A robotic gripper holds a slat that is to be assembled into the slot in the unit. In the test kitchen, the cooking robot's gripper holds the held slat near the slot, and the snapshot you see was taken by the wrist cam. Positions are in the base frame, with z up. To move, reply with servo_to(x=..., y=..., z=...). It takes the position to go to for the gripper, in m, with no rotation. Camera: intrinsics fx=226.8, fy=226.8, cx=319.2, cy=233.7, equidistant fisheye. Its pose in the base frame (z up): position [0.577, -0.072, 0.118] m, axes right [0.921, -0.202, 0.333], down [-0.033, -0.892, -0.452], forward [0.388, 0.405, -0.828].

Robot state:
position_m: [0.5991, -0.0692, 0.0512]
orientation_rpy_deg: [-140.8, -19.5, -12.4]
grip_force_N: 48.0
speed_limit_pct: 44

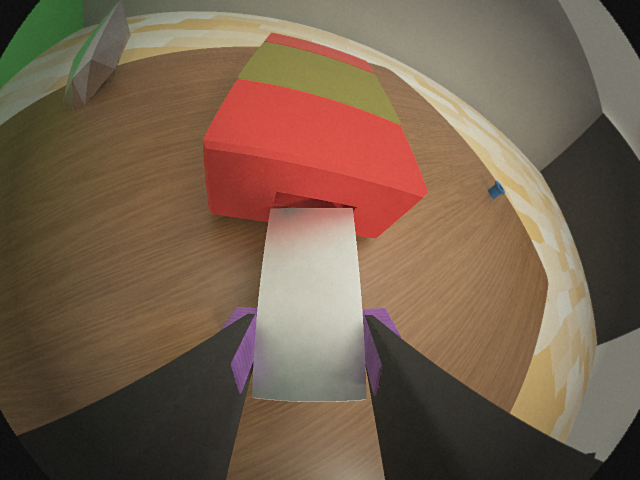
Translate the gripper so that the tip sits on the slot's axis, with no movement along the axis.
servo_to(x=0.5999, y=-0.0693, z=0.0533)
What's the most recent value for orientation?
[-140.8, -19.5, -12.4]
